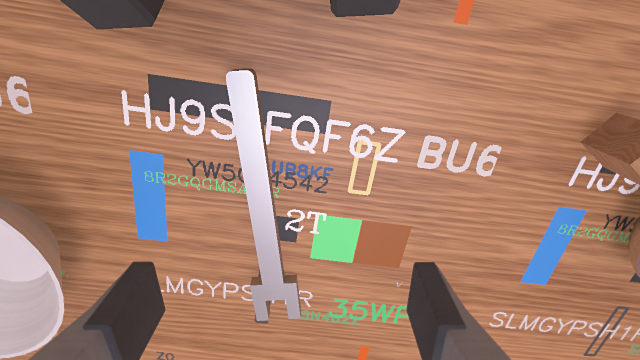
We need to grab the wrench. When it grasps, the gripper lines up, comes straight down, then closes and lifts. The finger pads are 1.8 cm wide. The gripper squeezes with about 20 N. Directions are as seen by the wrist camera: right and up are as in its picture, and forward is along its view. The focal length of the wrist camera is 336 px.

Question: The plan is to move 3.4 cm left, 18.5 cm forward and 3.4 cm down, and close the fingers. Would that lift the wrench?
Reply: Yes.

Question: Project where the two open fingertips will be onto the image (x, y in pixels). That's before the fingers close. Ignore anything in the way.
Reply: [222, 258] and [313, 258]

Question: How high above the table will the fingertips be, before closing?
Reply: 0.4 cm

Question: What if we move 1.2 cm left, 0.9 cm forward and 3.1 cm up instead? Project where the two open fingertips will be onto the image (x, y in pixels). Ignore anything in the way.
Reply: [138, 190] and [368, 191]

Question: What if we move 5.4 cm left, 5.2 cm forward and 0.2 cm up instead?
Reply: [98, 248] and [266, 248]

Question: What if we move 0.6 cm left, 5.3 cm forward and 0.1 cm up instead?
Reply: [201, 249] and [368, 250]

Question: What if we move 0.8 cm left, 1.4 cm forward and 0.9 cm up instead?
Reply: [155, 249] and [376, 249]
